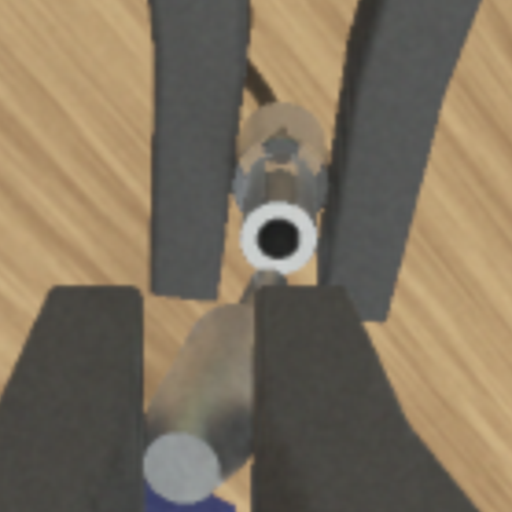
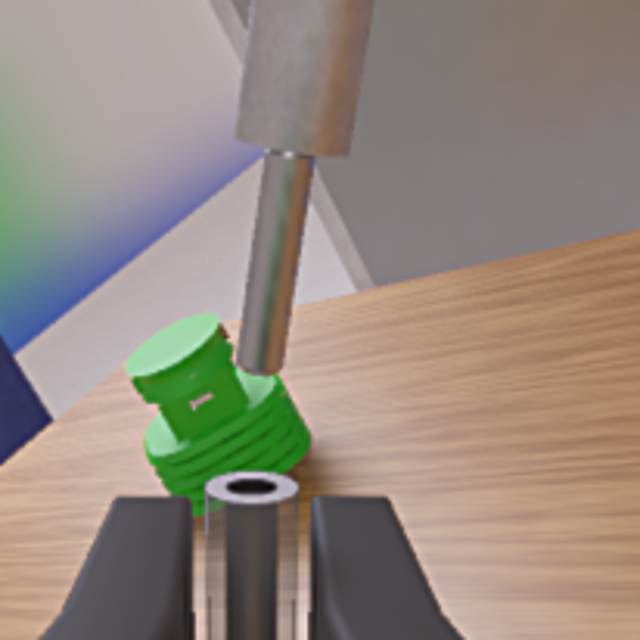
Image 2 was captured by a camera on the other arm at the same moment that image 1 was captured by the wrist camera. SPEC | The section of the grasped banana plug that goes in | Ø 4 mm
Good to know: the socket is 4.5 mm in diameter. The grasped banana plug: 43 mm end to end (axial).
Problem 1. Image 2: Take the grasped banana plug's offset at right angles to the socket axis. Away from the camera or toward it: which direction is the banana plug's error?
Away from the camera.

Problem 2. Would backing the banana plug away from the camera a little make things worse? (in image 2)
Yes
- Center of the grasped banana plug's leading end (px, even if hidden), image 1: [269, 285]
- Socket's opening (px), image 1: [278, 238]
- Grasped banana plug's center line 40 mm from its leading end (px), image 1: [188, 453]
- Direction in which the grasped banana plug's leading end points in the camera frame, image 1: [0.21, -0.41, 0.89]
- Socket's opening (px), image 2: [251, 487]
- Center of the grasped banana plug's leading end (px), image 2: [258, 371]
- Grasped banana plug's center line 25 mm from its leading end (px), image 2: [305, 50]
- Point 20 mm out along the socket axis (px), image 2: [251, 246]
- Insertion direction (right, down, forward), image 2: [0.00, 0.90, 0.43]
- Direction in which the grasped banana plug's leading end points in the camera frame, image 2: [-0.14, 0.90, 0.41]
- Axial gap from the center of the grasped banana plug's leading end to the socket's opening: 9.4 mm
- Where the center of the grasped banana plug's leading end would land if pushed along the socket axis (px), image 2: [257, 480]
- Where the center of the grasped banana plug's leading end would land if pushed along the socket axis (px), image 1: [271, 254]
